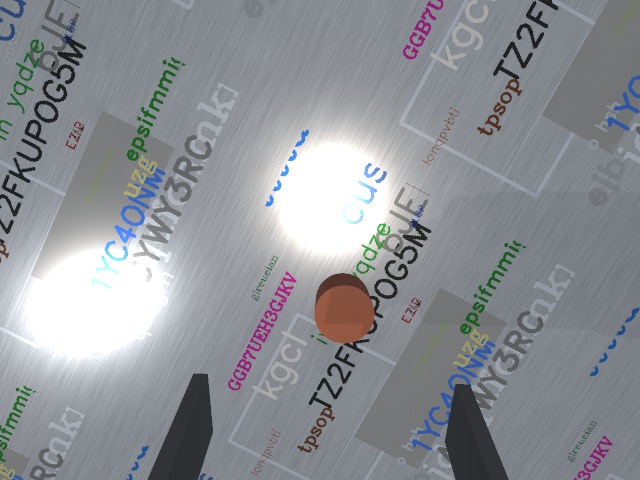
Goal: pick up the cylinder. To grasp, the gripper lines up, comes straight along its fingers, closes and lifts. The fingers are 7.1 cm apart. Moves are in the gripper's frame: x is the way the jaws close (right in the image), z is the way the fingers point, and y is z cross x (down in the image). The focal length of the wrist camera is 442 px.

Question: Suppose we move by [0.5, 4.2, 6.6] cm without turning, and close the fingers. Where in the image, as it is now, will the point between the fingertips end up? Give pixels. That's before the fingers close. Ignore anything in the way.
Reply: [338, 371]

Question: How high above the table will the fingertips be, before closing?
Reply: 0.6 cm

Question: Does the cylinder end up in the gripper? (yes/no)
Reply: no
